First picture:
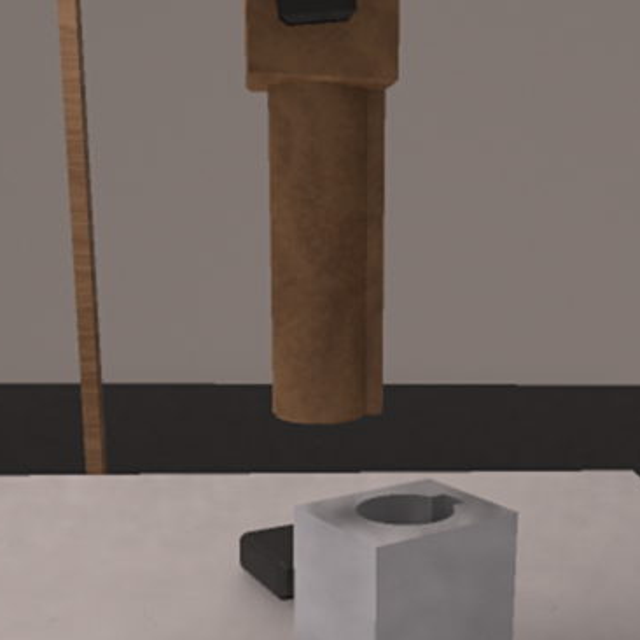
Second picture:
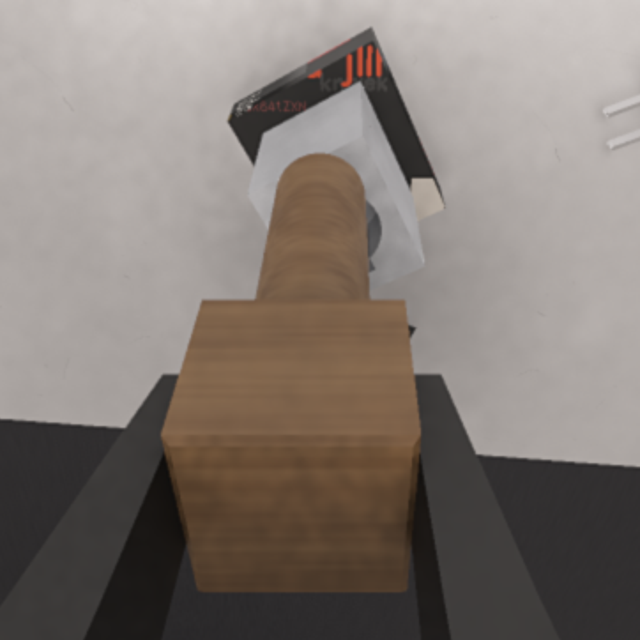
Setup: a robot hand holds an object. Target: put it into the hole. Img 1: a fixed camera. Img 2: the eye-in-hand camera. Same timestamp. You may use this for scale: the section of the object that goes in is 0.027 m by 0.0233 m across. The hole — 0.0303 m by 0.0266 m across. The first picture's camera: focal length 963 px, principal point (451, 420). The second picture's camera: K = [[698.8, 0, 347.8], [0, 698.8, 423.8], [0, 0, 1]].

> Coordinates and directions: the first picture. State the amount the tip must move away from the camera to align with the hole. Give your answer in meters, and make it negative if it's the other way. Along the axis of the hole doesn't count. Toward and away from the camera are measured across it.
+0.007
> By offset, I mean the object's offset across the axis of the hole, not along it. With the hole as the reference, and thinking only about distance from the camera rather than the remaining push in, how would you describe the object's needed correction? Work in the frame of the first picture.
Further from the camera
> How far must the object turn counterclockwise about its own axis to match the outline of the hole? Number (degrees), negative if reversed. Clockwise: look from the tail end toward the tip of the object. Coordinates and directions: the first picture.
+27
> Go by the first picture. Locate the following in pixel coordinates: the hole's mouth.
(405, 509)
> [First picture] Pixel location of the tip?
(320, 414)
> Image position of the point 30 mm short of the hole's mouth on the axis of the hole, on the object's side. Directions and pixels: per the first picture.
(407, 399)
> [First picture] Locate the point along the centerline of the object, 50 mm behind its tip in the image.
(318, 210)
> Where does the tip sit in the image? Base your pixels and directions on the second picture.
(320, 196)
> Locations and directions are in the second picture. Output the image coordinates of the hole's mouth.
(339, 231)
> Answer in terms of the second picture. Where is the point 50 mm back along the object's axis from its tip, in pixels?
(313, 295)
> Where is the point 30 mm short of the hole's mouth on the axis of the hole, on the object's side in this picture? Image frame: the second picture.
(338, 280)
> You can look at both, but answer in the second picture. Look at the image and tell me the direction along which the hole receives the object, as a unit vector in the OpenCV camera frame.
[0.00, -0.66, 0.75]
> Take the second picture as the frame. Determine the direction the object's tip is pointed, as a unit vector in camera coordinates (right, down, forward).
[0.00, -0.66, 0.75]
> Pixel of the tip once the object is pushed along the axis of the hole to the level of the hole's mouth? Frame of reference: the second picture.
(323, 157)
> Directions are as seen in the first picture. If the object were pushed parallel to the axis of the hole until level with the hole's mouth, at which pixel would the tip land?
(320, 518)
